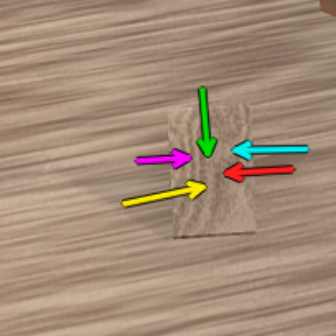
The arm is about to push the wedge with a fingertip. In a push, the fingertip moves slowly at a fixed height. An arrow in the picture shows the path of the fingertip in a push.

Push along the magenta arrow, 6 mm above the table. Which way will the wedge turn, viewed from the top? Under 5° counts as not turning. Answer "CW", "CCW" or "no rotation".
CW
